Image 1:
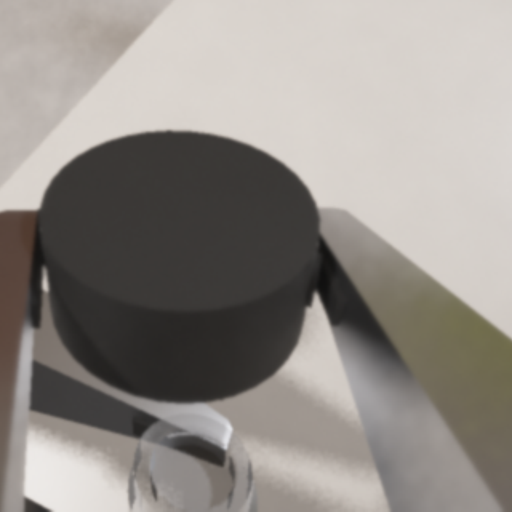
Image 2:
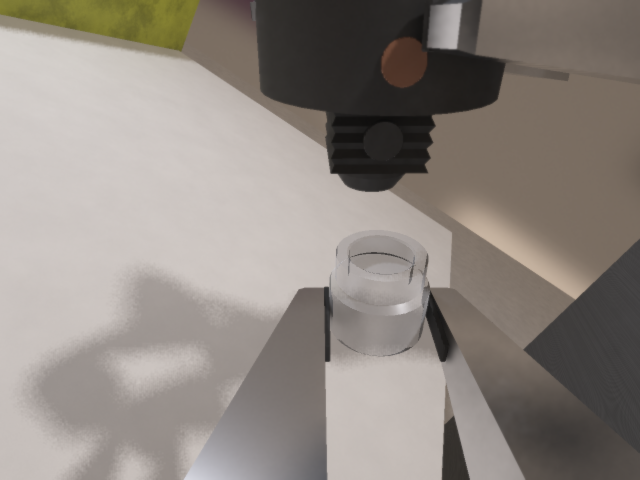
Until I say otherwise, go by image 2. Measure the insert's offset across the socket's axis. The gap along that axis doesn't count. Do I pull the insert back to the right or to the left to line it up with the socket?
right

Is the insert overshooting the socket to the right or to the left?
left

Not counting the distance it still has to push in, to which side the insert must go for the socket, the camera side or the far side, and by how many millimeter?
To the far side, 6.3 mm.

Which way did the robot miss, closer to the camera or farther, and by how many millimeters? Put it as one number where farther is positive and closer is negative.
-6.3 mm
